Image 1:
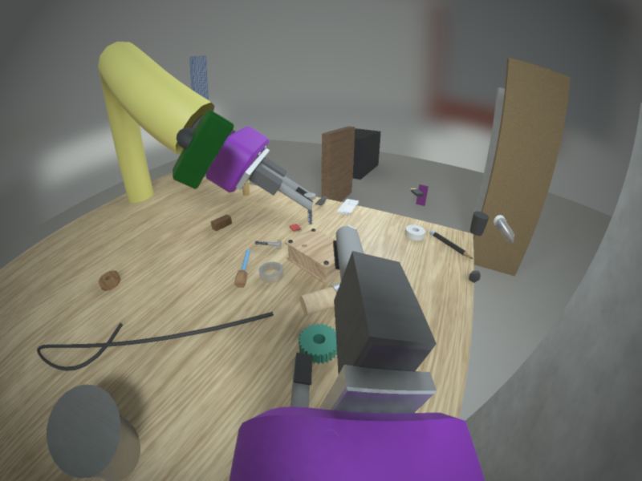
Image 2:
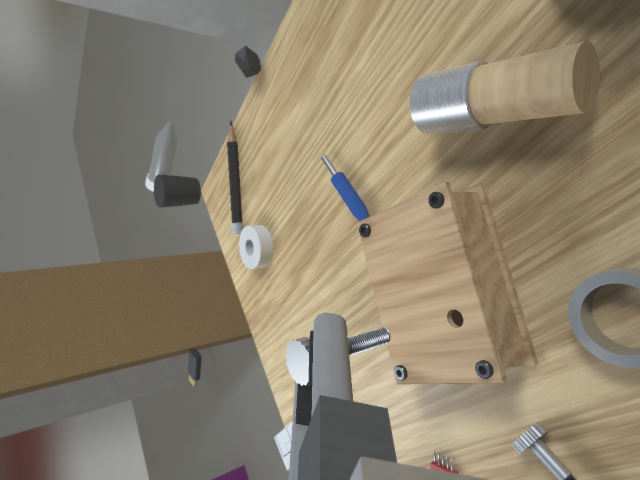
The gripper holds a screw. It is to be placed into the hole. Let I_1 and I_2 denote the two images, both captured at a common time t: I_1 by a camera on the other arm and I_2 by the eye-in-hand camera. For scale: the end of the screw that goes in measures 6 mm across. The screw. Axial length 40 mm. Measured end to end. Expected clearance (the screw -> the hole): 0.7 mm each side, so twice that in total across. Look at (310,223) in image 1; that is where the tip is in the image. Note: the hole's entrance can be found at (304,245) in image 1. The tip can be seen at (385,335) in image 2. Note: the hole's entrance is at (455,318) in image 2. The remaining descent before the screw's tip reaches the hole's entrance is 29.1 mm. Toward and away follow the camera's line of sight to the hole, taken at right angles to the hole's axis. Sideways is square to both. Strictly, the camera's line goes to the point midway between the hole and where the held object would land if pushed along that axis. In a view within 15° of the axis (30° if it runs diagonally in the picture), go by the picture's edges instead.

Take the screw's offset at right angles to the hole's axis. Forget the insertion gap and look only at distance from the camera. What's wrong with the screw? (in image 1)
Too far from the camera.
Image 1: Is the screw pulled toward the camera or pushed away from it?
pushed
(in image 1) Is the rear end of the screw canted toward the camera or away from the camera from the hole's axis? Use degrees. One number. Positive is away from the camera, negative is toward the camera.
0
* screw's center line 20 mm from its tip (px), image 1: (310,209)
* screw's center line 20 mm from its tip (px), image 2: (345,347)
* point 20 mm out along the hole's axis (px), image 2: (423,329)
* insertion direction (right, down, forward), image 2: [0.78, -0.08, 0.62]
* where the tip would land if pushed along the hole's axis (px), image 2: (433,320)
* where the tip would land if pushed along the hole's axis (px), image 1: (310,242)
